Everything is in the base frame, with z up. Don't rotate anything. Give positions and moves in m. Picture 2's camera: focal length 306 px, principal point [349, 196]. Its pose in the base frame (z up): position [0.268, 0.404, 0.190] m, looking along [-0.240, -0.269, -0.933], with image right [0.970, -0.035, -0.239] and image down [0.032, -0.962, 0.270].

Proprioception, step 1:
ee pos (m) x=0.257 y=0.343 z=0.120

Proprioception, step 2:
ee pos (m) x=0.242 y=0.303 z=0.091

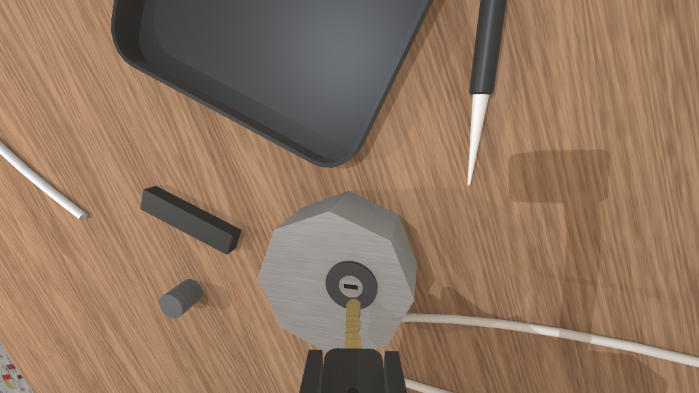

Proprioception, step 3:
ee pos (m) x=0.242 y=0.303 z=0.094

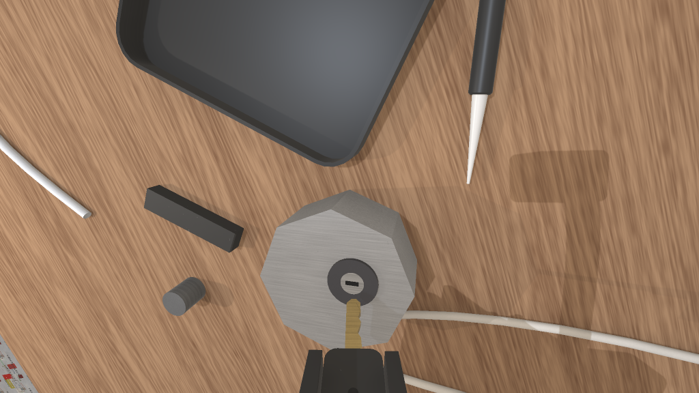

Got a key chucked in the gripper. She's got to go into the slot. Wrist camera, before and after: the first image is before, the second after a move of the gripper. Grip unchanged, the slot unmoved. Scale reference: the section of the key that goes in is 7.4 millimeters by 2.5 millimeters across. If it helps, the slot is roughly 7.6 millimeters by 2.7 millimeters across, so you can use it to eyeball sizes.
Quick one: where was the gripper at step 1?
x=0.257 y=0.343 z=0.120

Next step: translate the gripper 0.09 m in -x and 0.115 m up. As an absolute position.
x=0.152 y=0.303 z=0.209
